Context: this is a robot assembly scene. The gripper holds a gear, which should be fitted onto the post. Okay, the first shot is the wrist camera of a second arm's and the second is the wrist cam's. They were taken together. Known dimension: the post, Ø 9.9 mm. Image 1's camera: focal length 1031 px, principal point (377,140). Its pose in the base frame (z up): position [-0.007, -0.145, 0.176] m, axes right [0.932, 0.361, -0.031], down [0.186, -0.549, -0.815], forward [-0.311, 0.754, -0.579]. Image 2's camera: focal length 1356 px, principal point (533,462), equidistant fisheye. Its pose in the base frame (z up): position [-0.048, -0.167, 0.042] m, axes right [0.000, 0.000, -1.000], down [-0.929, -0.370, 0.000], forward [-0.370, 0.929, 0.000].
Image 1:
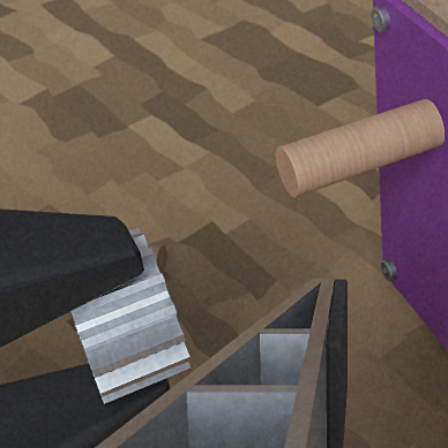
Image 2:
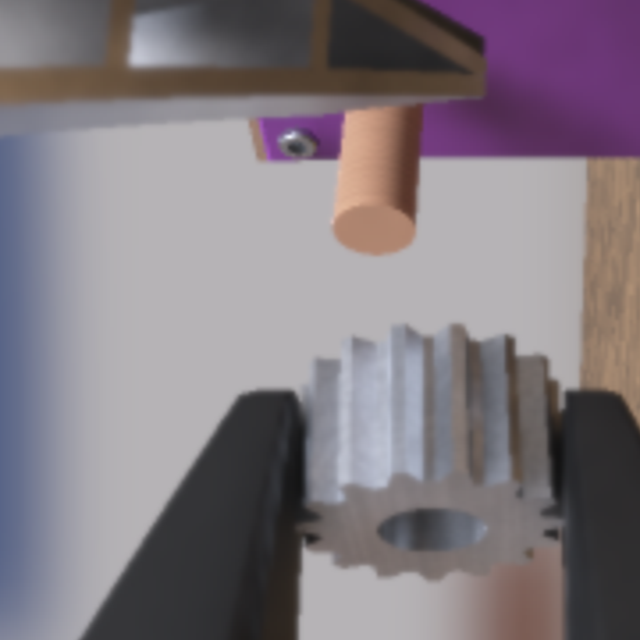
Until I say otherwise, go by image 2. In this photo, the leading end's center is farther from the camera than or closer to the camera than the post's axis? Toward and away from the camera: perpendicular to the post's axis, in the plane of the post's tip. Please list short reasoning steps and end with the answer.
Image 2: leading end at (429,392), post at (374,230)
Image 1: leading end at (163,298), post at (286,172)
Let g be the gap along the axis, d the offset away from image 2's camera, and s the offset to the right in image 2
s ≈ 7.1 mm
In image 2 it looks 15.5 mm out along the axis: 0.79 g + 0.61 d - 0.02 s = 15.5
In image 1 it looks 13.6 mm across the axis (down is positive): -0.71 d + 0.7 s = 13.6
Solving: g = 29.2 mm, d = -12.2 mm
=> closer
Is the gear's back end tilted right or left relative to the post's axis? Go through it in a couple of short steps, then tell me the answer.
Leading end at (429,392)
10 mm back along its center line: (431,483)
If it were straight, that would be at (425,481)
The difference has a component of 5.3 px right
At about 10.45 px/mm, that's 5.3 / 10.45 = 0.5 mm
Its back end leans asin(0.5 / 10) = 3° that way, so its leading end points left
=> right
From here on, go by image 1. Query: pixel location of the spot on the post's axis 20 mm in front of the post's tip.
(184,207)
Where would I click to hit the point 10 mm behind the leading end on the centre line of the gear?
(106,320)
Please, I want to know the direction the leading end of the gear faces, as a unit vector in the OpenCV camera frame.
[0.89, -0.32, 0.33]
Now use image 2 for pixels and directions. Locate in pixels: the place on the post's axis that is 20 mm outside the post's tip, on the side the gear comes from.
(362,374)
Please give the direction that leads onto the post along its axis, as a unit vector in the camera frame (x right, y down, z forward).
[0.00, -0.88, 0.47]
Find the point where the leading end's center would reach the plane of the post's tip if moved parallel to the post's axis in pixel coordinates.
(440,168)
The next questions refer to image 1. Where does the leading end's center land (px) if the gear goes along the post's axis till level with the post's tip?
(315,241)
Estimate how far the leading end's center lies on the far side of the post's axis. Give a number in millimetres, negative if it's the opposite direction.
-2.8
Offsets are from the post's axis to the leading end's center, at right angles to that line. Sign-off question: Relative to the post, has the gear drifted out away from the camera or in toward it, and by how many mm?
In toward the camera, 2.8 mm
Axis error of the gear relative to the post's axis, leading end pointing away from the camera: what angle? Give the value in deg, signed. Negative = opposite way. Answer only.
-3
